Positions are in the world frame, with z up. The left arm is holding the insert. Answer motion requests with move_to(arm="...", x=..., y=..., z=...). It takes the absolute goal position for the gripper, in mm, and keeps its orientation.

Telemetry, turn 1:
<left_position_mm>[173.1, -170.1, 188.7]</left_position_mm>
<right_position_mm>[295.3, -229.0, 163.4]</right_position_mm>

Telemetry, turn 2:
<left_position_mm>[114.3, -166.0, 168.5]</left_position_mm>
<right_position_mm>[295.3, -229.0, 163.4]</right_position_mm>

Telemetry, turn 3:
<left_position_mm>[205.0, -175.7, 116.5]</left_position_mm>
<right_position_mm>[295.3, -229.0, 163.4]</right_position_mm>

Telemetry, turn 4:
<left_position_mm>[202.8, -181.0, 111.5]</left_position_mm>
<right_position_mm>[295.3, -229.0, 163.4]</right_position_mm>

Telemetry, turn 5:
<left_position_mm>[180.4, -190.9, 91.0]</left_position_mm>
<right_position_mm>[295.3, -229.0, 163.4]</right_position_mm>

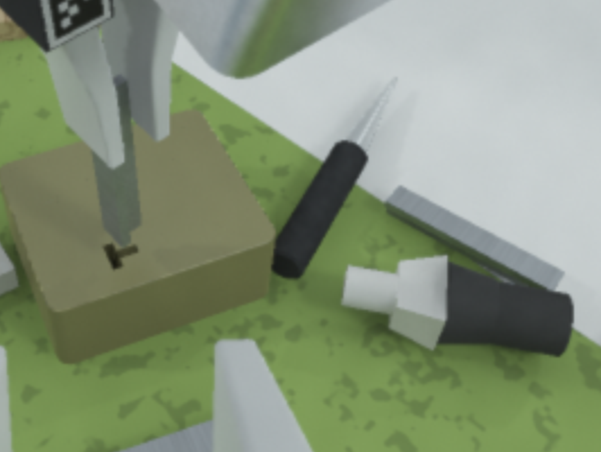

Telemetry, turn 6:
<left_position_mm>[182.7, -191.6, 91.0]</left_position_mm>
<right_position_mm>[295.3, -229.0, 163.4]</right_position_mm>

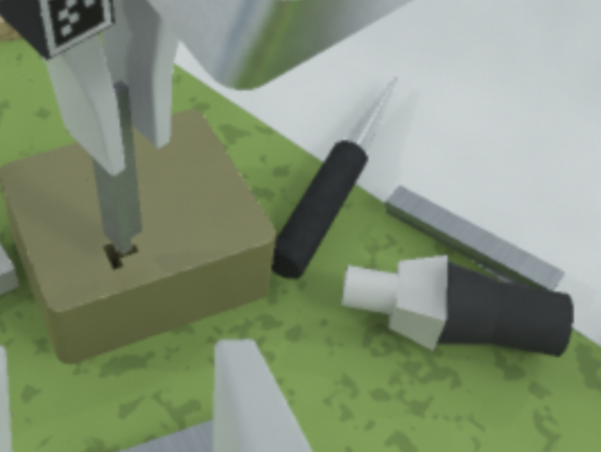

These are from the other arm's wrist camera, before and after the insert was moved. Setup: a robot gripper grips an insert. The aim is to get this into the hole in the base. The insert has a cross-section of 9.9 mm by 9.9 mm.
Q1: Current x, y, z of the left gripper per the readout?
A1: [182.7, -191.6, 91.0]
